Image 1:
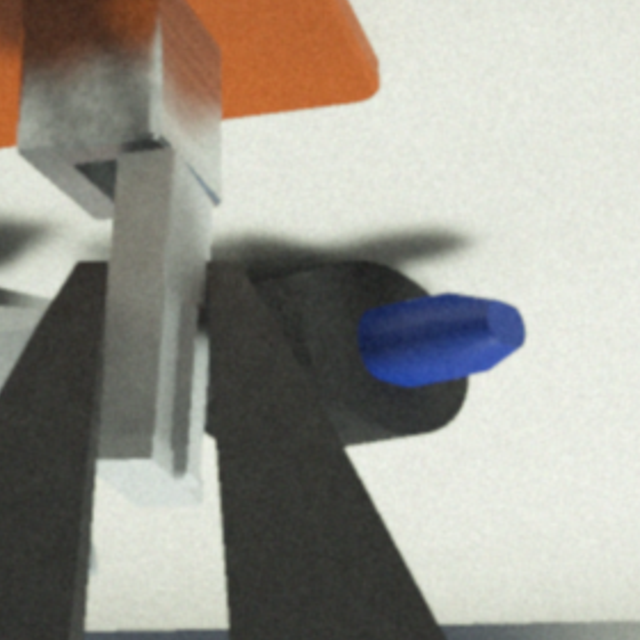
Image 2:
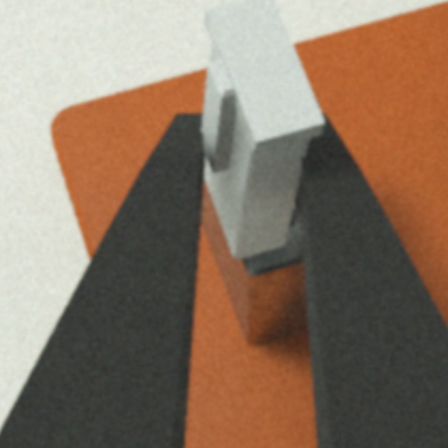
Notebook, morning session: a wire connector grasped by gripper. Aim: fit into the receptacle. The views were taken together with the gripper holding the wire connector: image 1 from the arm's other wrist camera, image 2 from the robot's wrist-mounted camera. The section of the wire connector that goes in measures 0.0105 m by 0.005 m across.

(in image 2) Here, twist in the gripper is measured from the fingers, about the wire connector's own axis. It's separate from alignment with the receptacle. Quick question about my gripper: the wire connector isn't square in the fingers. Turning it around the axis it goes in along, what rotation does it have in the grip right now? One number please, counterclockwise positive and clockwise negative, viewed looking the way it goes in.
19.1°
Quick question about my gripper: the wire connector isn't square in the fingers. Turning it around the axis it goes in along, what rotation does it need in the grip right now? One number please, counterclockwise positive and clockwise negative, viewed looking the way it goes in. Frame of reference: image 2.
-19.1°
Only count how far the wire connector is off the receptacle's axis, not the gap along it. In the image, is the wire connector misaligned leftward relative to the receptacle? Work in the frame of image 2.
Yes
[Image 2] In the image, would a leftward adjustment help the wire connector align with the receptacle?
No
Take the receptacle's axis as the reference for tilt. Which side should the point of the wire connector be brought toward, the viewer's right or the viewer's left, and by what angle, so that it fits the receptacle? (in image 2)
The viewer's right, 3.9°
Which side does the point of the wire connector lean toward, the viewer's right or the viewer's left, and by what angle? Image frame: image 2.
The viewer's left, 3.9°
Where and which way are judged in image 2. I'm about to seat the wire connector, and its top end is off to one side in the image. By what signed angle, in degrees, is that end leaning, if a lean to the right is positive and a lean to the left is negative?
3.9°
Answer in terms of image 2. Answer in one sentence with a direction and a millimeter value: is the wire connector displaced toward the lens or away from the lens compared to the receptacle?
It is displaced 3.5 mm toward the lens.
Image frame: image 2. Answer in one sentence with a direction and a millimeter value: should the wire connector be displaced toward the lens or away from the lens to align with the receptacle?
It should be displaced 3.5 mm away from the lens.
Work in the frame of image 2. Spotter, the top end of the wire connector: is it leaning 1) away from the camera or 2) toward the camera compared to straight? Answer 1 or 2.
2
